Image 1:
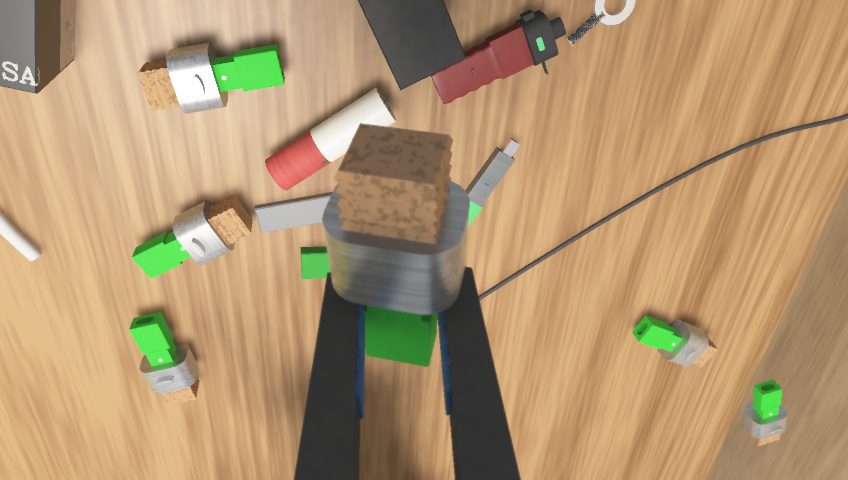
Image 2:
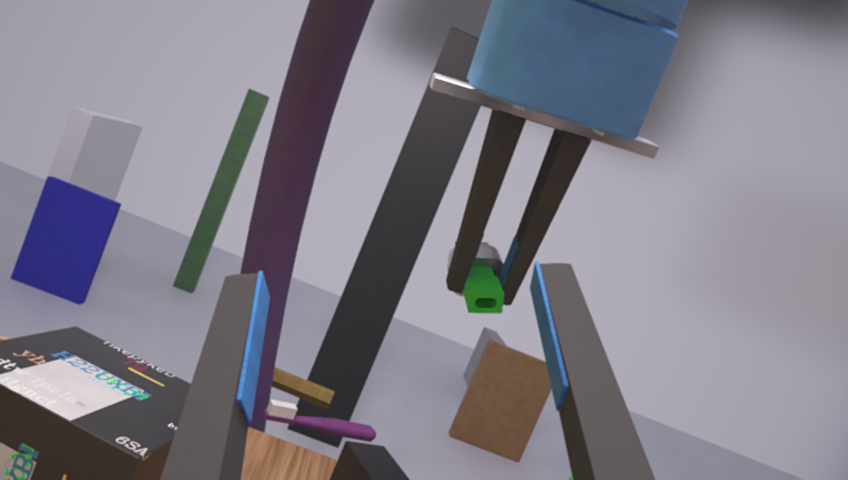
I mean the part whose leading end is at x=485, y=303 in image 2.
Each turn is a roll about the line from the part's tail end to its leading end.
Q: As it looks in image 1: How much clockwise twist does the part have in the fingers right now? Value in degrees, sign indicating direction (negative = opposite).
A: 15
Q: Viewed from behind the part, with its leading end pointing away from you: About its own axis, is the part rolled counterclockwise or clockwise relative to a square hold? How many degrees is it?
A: clockwise, 15°
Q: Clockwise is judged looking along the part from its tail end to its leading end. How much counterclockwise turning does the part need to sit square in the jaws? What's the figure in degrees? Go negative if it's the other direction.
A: 15
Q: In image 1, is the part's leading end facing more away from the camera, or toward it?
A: away
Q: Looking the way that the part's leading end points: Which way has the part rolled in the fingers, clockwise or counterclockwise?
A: clockwise
